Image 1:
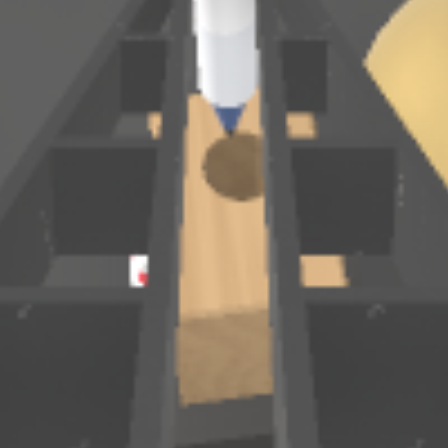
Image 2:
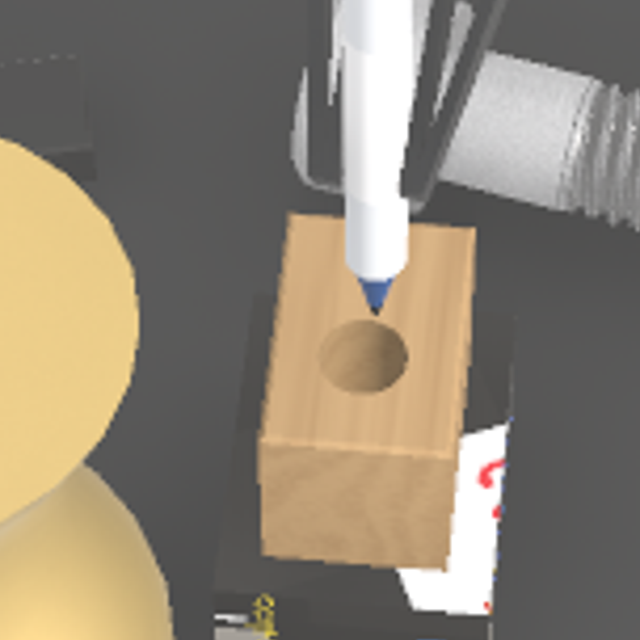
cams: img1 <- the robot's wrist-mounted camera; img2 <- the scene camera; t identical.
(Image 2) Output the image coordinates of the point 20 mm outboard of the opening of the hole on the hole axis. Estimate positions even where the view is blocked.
(363, 267)
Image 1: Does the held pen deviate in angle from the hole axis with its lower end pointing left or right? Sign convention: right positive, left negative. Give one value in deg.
0
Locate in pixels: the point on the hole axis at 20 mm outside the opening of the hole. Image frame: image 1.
(238, 87)
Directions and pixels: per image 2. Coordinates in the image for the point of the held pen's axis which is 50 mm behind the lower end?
(376, 68)
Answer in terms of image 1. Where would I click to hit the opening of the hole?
(241, 166)
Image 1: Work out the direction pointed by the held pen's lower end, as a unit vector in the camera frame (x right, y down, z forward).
[0.03, 0.68, 0.73]
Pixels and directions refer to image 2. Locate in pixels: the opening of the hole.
(363, 357)
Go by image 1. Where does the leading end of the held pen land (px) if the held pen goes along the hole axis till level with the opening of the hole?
(231, 170)
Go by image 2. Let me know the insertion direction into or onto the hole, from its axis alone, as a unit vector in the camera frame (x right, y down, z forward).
[0.02, 0.57, 0.82]
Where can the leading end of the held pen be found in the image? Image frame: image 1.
(230, 135)
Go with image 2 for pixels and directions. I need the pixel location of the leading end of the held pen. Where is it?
(375, 313)
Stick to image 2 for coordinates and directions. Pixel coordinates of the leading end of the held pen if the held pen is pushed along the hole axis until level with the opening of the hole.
(375, 354)
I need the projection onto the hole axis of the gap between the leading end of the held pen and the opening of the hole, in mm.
9.3 mm
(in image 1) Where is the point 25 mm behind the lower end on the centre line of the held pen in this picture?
(225, 27)
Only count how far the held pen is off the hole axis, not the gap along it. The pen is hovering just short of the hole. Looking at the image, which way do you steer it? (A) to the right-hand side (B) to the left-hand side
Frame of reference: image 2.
B
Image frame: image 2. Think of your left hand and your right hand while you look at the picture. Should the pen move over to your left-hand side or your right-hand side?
It should move over to the left-hand side.
